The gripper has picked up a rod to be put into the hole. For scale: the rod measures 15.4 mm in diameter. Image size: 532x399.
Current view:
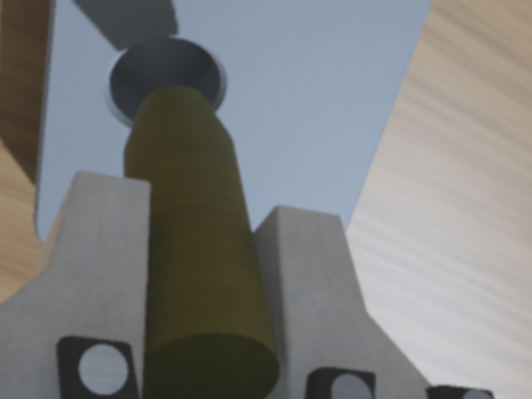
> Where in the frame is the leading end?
[173, 113]
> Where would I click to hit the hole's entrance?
[165, 87]
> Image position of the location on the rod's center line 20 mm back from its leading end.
[186, 212]
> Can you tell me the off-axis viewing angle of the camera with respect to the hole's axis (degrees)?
37
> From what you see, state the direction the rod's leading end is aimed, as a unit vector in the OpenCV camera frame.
[-0.10, -0.58, 0.81]
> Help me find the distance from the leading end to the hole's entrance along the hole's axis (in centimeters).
0.76
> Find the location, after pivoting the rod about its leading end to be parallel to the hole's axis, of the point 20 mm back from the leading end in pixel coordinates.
[185, 211]
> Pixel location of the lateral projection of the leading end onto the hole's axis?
[168, 118]
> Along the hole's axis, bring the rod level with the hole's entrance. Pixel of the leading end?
[170, 83]
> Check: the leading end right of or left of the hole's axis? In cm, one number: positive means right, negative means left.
0.08
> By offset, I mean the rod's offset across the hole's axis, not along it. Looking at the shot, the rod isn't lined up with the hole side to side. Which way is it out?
Right
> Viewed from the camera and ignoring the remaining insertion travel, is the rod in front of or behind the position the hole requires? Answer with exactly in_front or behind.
in_front
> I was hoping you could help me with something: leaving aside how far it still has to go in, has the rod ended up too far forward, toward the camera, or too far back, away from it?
forward
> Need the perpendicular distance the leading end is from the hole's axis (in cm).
0.11
